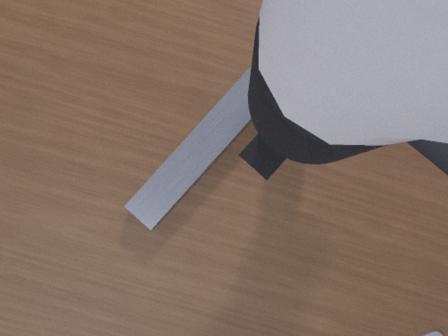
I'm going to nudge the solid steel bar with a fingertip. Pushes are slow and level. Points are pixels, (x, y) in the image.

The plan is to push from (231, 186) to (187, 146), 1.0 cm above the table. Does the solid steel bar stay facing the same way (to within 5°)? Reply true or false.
false
